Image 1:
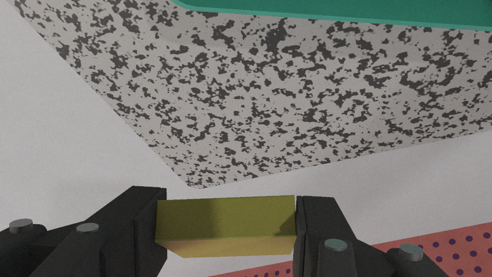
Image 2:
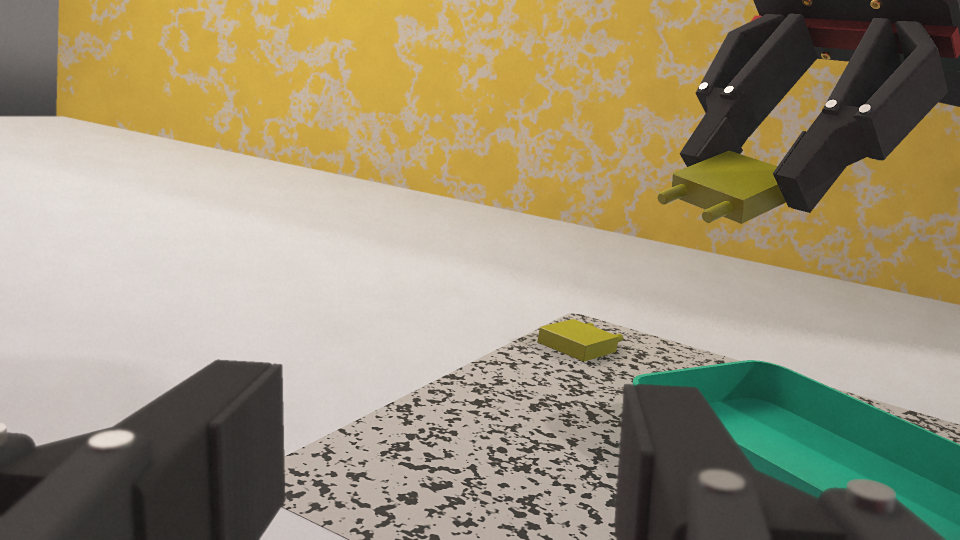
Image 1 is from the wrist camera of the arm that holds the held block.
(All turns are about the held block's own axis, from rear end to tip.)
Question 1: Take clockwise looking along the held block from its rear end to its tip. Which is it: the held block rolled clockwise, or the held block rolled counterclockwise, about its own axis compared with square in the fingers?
counterclockwise
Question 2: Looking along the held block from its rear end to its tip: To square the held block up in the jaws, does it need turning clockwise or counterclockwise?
clockwise
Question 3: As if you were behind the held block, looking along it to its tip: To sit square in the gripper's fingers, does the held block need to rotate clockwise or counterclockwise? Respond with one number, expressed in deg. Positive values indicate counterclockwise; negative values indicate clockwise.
-6
